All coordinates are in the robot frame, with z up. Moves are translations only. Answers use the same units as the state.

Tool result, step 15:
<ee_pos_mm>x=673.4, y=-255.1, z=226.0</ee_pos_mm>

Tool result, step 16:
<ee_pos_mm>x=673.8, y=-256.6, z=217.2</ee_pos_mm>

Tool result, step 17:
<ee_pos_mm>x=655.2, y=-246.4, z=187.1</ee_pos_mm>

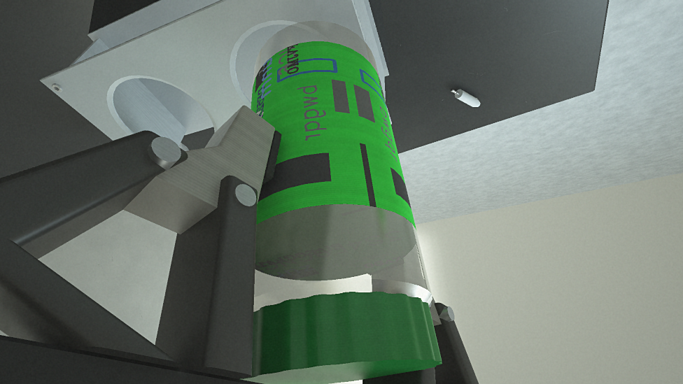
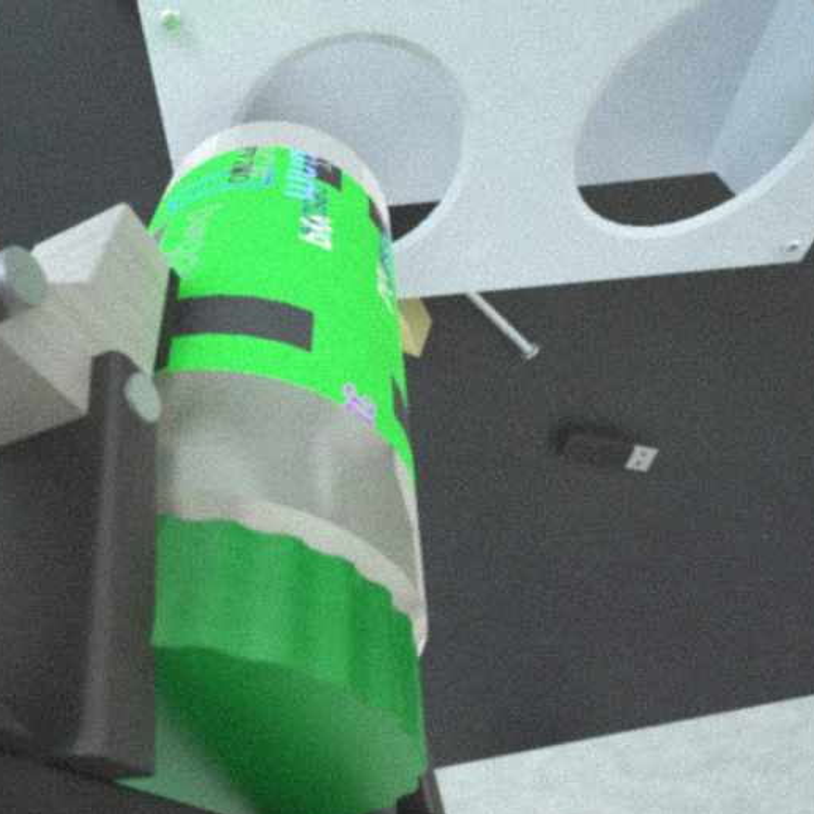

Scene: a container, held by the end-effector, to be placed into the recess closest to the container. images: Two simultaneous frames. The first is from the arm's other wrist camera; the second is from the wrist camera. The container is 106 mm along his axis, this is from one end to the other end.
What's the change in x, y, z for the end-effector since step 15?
x=-18.2, y=8.7, z=-38.9

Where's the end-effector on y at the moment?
-246.4

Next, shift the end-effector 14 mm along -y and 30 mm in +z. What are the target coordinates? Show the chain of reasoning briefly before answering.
Now at x=655.2, y=-246.4, z=187.1
Move by x=0.0, y=-14.0, z=30.0
x: 655.2 + 0.0 = 655.2
y: -246.4 - 14.0 = -260.4
z: 187.1 + 30.0 = 217.1
Answer: x=655.2, y=-260.4, z=217.1
